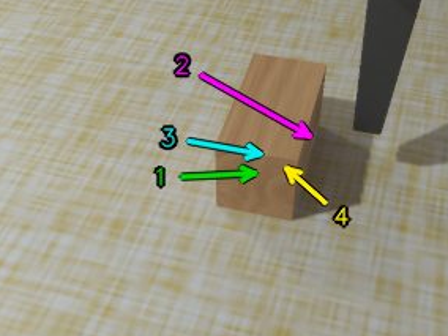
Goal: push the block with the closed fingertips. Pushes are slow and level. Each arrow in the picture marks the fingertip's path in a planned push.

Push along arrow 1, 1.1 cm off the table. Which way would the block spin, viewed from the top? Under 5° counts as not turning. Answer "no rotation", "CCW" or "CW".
CCW
